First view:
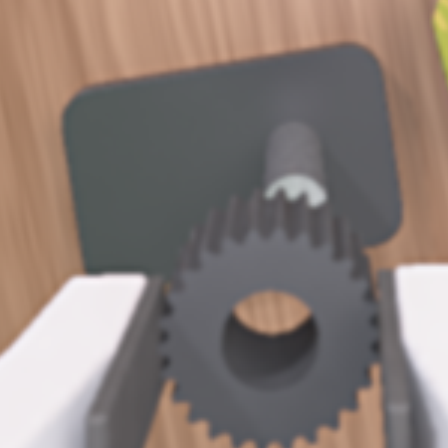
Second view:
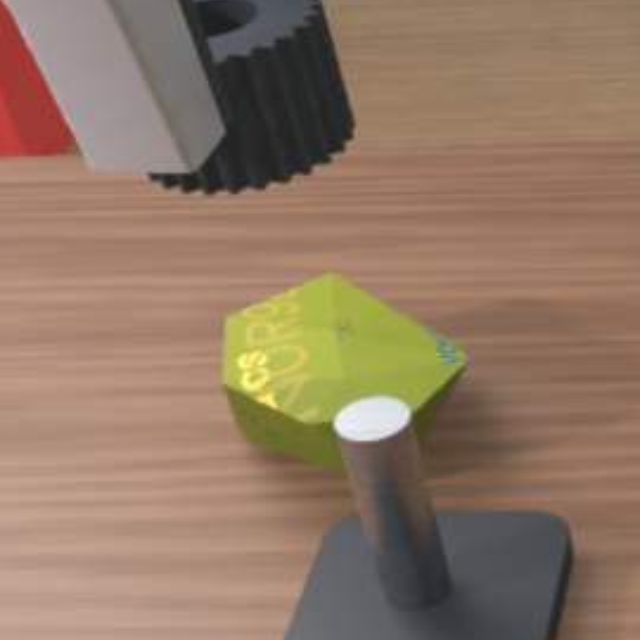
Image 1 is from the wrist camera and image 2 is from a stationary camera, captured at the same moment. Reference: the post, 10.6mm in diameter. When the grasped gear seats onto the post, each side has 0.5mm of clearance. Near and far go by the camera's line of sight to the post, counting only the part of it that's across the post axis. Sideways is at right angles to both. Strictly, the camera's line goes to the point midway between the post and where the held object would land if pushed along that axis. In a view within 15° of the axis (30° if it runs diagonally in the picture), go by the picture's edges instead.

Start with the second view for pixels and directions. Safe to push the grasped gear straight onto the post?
No. Shift the grasped gear 6 mm right. Then guide it straight on.
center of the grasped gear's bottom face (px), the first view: [273, 287]
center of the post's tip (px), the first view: [294, 207]
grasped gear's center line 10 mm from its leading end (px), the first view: [271, 320]
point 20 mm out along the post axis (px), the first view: [295, 254]
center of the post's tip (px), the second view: [372, 418]
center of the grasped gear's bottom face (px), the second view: [249, 143]
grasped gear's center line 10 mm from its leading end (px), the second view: [224, 64]
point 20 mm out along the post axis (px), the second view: [339, 295]
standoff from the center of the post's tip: 43 mm
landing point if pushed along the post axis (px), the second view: [331, 428]
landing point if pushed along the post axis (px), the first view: [276, 178]
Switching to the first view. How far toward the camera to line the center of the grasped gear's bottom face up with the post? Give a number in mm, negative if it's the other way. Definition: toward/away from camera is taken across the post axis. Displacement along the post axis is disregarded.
-5
